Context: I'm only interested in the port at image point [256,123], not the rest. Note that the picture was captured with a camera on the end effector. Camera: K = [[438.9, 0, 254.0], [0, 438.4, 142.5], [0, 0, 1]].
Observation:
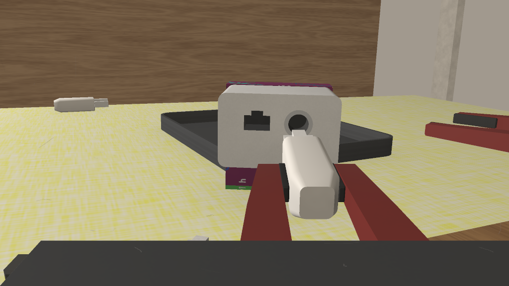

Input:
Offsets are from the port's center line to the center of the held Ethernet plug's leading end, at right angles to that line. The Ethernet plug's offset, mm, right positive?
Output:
18 mm

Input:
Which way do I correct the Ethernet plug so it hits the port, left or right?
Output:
left

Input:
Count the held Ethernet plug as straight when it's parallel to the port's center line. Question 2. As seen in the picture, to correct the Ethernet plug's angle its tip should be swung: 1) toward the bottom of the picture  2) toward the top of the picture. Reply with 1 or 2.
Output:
1

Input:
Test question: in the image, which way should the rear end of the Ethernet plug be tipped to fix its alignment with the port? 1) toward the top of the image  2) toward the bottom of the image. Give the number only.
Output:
1

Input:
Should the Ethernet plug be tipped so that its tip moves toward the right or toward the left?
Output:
Its tip should move toward the right.

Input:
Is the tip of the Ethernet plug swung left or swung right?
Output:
It's swung left.

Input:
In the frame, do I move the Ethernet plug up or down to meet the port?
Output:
up

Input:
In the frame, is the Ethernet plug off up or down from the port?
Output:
down
